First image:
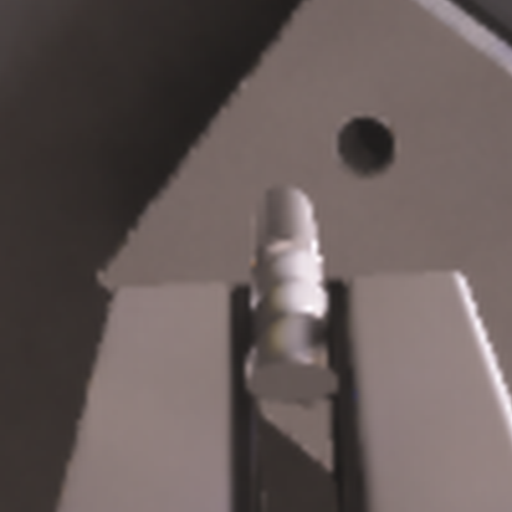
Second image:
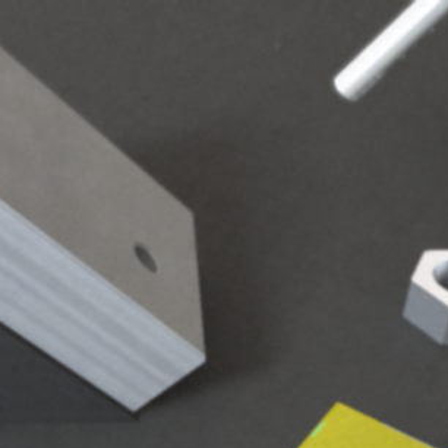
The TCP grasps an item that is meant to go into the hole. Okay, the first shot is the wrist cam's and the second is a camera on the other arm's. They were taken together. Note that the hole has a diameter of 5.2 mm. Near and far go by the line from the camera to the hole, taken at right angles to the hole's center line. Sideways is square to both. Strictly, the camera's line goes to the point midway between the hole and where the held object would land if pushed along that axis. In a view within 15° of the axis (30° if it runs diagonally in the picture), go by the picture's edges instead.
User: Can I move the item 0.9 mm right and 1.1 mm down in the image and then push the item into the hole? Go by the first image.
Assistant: Not yet. That move goes the wrong way. Tilt the item's rear end 10° left, pivoting on its leading end. Move the item 0.9 mm right and 1.1 mm up in the image. Then push it straight in.

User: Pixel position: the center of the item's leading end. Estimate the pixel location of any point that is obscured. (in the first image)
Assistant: x=283, y=213

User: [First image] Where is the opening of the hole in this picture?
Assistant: x=364, y=145

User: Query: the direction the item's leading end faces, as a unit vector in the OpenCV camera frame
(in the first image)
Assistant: [0.03, -0.01, 1.00]

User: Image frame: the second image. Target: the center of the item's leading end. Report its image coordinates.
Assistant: x=343, y=91

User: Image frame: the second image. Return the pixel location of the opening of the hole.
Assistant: x=147, y=257

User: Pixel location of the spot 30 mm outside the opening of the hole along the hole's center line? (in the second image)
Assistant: x=300, y=133

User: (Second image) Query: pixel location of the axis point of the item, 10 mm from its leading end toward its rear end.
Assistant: x=401, y=37

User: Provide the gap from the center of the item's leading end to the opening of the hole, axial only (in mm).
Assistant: 37.8 mm

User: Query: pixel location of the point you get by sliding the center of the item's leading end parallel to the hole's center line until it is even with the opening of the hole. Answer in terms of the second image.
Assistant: x=147, y=252

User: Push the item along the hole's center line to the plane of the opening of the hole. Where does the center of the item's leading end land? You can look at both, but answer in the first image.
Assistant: x=355, y=157

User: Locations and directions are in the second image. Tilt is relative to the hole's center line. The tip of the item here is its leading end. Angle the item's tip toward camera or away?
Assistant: toward
